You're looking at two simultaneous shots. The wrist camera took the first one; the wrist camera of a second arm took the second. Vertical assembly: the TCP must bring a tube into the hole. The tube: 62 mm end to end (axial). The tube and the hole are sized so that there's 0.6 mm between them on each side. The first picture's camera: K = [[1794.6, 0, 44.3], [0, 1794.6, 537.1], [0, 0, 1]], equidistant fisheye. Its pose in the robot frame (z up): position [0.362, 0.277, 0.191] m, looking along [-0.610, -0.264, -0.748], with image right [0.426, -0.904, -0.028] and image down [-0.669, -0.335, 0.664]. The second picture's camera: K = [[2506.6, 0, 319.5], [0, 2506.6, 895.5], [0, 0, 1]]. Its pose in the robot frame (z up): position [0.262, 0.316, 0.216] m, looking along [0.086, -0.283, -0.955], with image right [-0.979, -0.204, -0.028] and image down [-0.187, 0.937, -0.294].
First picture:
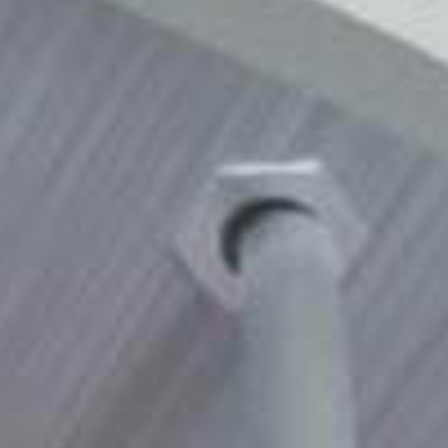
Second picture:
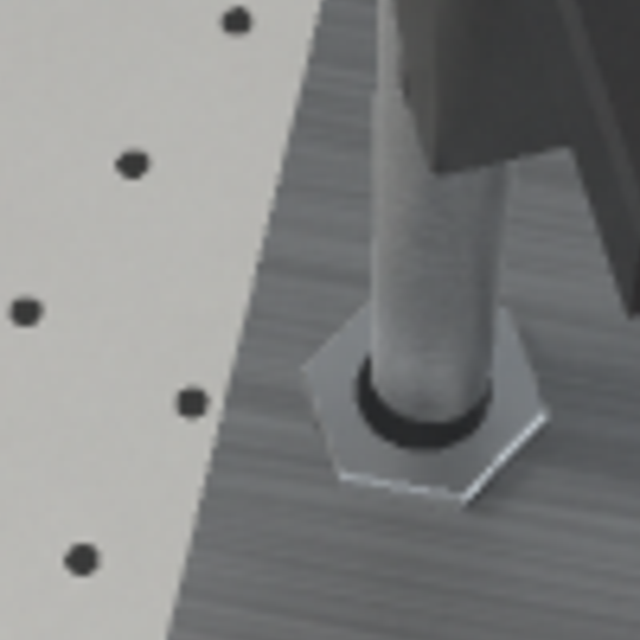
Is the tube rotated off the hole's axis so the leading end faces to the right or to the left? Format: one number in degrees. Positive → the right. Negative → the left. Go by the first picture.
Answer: +2.4
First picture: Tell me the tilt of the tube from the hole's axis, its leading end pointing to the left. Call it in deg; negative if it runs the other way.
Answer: -2.4
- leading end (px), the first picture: (287, 251)
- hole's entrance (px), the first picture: (271, 241)
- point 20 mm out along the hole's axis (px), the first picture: (286, 351)
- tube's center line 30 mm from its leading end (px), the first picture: (299, 427)
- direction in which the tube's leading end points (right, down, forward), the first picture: [0.07, -0.67, 0.74]
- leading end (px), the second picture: (430, 367)
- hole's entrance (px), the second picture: (424, 389)
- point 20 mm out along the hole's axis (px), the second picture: (427, 259)
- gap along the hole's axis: 0 mm
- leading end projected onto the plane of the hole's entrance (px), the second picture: (430, 369)
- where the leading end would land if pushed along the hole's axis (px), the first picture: (286, 250)
